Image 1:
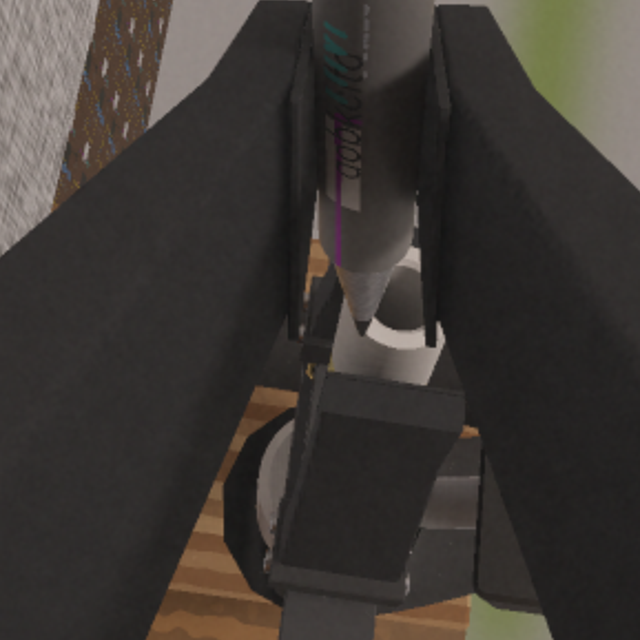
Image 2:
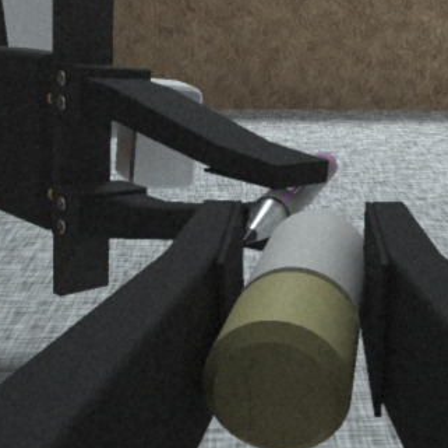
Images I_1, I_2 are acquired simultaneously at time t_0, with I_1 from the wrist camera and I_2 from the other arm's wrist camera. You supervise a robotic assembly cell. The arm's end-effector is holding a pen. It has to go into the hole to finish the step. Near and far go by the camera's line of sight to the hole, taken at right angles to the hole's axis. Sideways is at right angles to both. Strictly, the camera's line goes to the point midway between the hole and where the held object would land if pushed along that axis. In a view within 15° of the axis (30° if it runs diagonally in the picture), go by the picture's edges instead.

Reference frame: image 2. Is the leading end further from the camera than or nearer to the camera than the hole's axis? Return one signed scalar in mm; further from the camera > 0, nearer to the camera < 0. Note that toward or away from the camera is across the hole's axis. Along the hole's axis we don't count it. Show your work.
Image 2: leading end at (243, 242), hole at (316, 259)
Image 1: leading end at (362, 332), hole at (402, 295)
Let g be the gap along the axis, d the offset away from image 2's camera, and s the offset to the right in image 2
s ≈ -14.2 mm
In image 2 it looks -1.3 mm out along the axis: 0.38 g - 0.91 d - 0.14 s = -1.3
In image 1 it looks -3.5 mm across the axis (right is positive): -0.81 d - 0.58 s = -3.5
Solving: g = 26.0 mm, d = 14.5 mm
=> +14.5
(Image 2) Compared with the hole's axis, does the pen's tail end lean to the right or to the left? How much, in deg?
Right, 5 degrees
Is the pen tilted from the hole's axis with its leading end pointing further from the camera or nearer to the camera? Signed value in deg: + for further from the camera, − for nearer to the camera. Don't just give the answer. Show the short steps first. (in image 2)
Leading end at (243, 242)
50 mm back along its center line: (288, 199)
If it were straight, that would be at (281, 181)
The difference has a component of 12.3 px further from the camera
At about 3.35 px/mm, that's 12.3 / 3.35 = 3.7 mm
Its tail end leans asin(3.7 / 50) = 4° that way, so its leading end points nearer to the camera
=> -4
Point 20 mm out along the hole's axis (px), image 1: (420, 236)
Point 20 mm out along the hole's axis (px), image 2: (328, 222)
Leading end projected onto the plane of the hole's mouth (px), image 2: (213, 291)
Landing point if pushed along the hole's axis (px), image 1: (343, 402)
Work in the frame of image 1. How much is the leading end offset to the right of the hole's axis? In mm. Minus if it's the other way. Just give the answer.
-4.0
